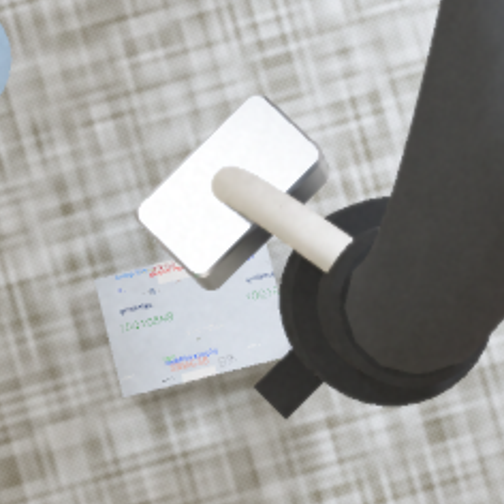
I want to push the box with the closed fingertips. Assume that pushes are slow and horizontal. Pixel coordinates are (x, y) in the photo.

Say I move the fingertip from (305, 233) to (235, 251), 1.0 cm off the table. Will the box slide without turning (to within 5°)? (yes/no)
no
